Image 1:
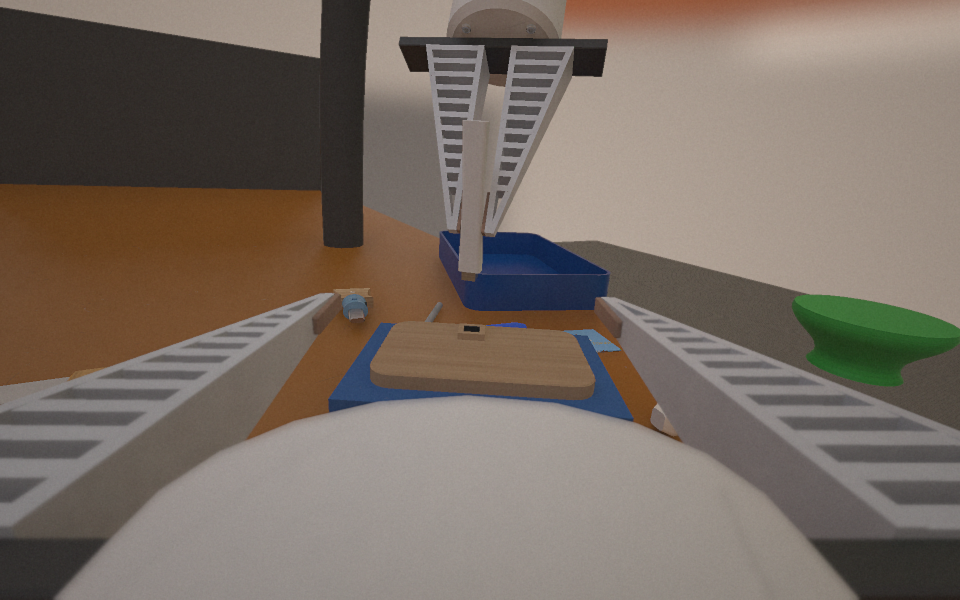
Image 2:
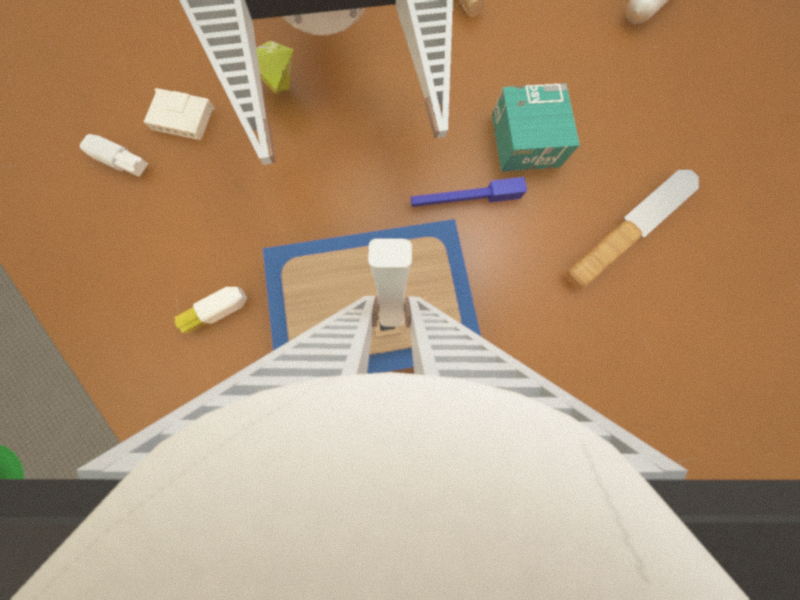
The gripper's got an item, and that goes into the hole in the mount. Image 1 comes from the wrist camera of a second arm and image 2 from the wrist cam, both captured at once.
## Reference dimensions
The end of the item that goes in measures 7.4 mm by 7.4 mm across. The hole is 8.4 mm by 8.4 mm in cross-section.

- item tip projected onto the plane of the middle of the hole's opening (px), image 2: [391, 325]
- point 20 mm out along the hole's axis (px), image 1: [473, 293]
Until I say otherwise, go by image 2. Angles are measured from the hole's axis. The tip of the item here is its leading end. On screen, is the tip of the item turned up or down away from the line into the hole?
down
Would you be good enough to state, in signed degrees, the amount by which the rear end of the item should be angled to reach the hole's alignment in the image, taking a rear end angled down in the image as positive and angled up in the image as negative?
+6°
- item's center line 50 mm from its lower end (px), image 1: [473, 182]
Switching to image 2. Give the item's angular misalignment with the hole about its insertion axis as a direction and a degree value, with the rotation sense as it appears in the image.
clockwise 11 deg
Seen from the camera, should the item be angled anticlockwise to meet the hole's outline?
Yes
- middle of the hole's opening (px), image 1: [471, 328]
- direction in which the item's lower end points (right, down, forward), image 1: [-0.05, 0.91, 0.41]
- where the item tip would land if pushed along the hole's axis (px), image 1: [467, 326]
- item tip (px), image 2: [392, 319]
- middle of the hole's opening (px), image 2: [386, 322]
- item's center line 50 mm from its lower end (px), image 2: [391, 286]
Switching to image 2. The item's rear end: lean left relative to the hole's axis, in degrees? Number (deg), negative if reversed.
1
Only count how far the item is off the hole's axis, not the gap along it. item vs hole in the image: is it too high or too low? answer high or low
low
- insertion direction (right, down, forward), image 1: [-0.06, 0.95, 0.30]
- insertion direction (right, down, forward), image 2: [-0.03, 0.19, 0.98]
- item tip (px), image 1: [469, 278]
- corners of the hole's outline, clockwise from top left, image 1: [464, 325], [479, 326], [479, 332], [463, 331]
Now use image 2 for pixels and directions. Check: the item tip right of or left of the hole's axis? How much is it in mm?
right, 3 mm
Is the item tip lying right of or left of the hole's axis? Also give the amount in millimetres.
right, 3 mm
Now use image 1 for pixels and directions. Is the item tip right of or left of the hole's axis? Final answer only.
left
